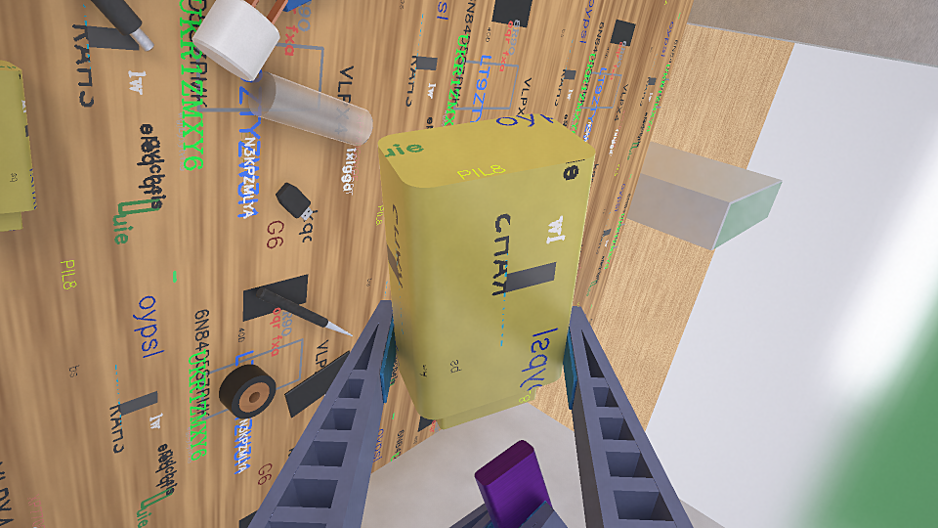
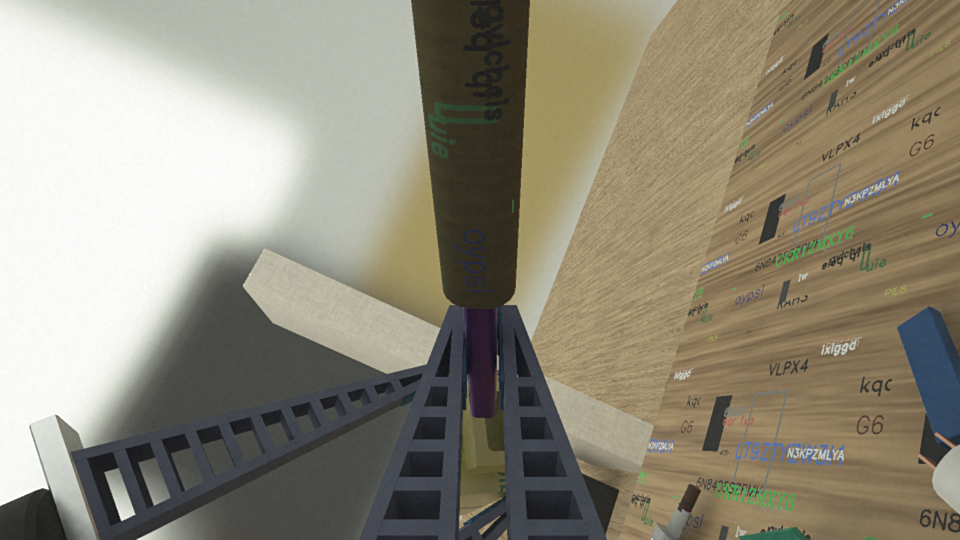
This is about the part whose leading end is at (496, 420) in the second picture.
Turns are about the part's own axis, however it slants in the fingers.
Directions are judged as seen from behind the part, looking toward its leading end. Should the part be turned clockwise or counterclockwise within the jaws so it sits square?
Clockwise
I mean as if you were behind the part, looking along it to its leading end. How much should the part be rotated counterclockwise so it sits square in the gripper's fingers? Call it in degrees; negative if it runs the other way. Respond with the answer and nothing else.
-25
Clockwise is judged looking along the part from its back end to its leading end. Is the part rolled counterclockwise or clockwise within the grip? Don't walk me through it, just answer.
Counterclockwise
